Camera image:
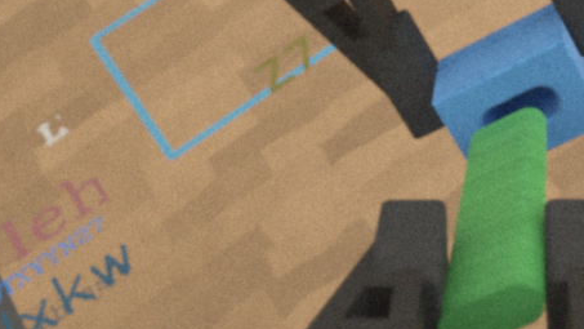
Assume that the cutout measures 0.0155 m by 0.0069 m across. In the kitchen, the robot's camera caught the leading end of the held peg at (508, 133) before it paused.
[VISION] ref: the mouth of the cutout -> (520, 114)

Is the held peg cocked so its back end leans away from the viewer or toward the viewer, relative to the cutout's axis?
toward
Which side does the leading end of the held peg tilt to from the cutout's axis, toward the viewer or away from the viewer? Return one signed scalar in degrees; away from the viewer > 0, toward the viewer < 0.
3.0
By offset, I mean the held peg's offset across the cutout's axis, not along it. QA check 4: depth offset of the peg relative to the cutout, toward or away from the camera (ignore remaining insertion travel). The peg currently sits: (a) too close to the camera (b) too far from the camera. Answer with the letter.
b
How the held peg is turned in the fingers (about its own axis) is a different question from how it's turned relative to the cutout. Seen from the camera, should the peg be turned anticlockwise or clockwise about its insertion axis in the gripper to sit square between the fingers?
Clockwise
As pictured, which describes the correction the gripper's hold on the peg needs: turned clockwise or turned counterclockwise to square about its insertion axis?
It needs to be turned clockwise.
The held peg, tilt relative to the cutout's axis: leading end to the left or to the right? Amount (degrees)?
2.0° right
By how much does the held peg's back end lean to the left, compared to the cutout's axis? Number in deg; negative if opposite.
2.0
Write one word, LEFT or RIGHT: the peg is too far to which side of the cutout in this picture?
LEFT
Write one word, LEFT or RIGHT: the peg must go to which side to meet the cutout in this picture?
RIGHT
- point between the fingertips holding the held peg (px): (495, 237)
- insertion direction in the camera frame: [0.01, -0.47, 0.88]
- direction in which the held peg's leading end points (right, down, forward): [0.04, -0.42, 0.90]
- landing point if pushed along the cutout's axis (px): (508, 126)
